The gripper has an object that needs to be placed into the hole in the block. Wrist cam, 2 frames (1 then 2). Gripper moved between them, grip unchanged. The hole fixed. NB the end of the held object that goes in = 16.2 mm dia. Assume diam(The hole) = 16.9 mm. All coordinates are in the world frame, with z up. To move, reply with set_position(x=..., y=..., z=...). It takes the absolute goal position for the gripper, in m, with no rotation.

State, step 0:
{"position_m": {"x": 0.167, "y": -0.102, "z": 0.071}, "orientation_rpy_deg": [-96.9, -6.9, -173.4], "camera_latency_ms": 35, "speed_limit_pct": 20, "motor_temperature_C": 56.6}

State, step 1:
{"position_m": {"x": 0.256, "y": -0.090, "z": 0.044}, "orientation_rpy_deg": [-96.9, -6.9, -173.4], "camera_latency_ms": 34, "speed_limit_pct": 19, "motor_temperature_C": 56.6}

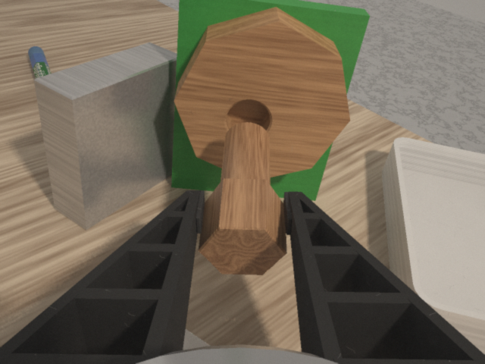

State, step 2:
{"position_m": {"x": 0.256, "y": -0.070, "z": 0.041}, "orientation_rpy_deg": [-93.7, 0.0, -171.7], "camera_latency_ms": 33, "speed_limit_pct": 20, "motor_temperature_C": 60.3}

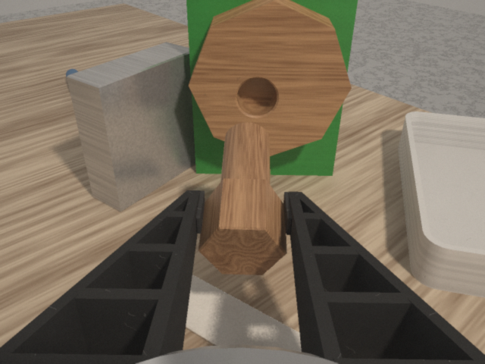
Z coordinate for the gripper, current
0.041

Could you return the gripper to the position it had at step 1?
set_position(x=0.256, y=-0.090, z=0.044)
